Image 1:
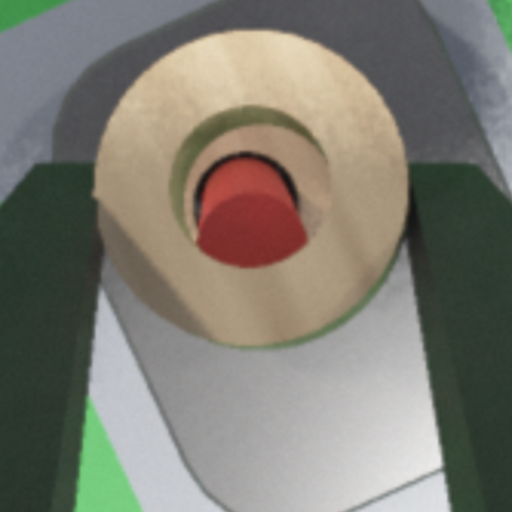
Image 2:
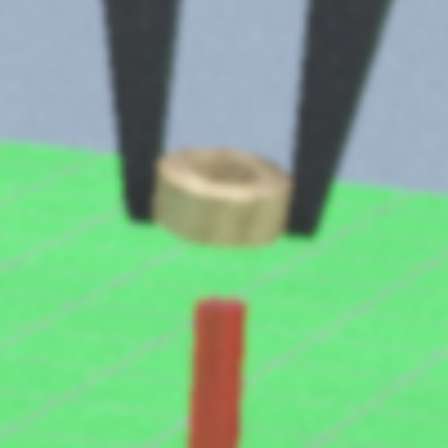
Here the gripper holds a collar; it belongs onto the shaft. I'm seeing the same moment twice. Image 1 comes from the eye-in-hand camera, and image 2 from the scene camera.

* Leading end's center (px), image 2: (218, 223)
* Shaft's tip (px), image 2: (221, 303)
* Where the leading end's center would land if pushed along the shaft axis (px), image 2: (214, 308)
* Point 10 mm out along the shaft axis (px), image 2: (224, 238)
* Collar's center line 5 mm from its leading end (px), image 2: (222, 192)
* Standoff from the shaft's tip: 13.0 mm
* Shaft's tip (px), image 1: (252, 249)
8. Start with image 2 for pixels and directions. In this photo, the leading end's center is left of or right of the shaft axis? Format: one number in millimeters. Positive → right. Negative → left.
-1.0
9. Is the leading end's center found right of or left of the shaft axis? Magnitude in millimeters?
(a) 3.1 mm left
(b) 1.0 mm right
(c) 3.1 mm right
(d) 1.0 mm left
d
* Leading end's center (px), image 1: (260, 201)
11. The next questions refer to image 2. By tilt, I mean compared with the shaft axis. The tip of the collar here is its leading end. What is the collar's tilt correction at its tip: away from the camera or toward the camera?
The tip needs 11° toward the camera.
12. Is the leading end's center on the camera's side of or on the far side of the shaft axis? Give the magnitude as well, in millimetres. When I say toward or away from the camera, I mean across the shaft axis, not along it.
4.2 mm to the camera's side
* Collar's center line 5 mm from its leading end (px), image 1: (254, 192)
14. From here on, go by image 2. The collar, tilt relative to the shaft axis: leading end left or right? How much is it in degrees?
4° left
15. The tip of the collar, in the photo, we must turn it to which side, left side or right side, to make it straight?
right
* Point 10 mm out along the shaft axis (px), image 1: (254, 261)
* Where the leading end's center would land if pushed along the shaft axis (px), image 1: (257, 189)
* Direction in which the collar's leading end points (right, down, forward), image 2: [-0.07, 0.94, 0.34]
